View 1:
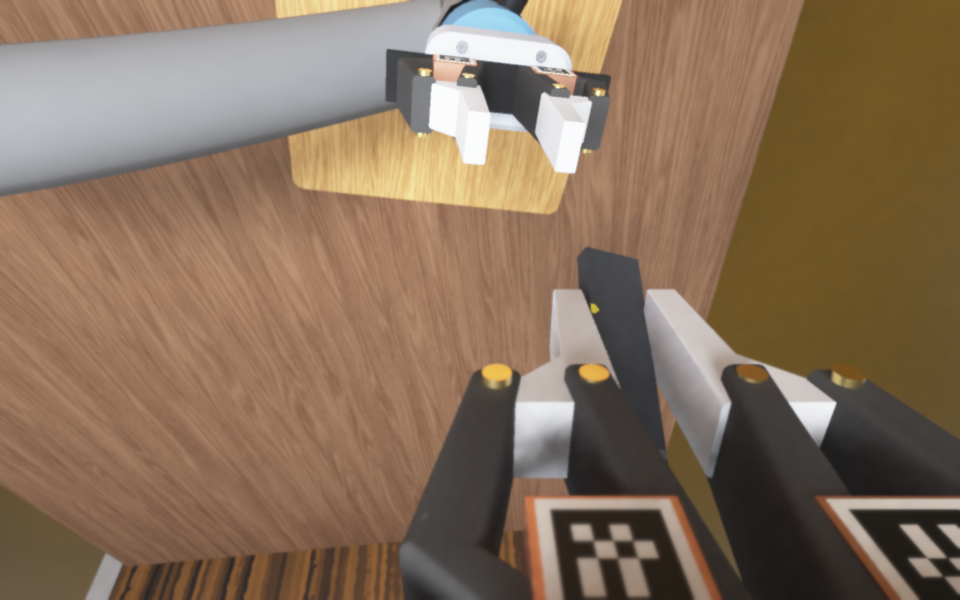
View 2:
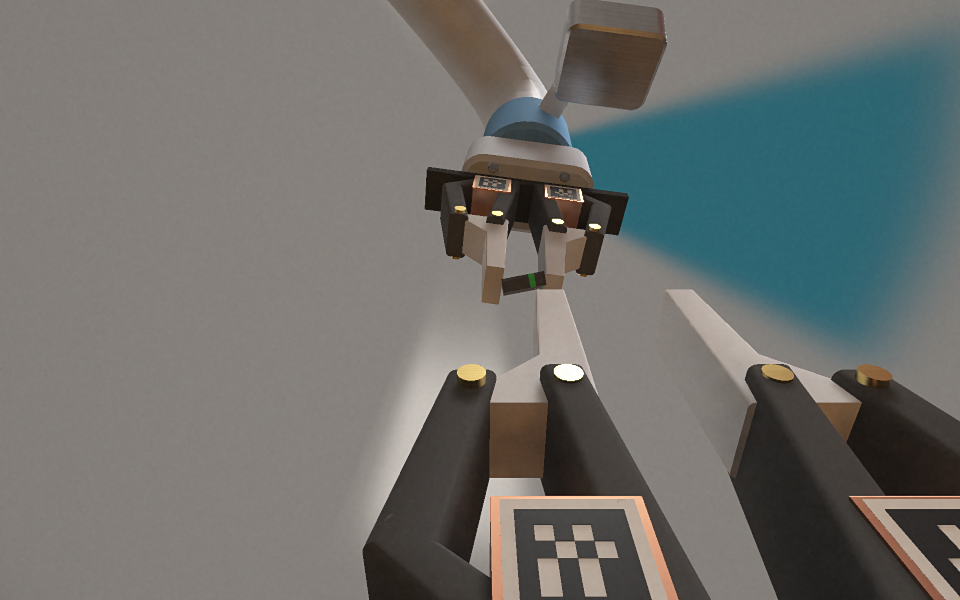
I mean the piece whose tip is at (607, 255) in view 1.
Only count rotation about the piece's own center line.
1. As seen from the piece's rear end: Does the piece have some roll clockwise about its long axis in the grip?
Yes

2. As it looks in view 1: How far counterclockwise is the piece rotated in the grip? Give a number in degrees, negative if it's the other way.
-19

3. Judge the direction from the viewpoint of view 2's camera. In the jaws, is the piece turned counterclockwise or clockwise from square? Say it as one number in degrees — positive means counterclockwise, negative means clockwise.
19

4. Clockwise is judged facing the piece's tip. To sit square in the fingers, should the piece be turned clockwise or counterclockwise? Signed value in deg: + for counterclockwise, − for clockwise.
-19
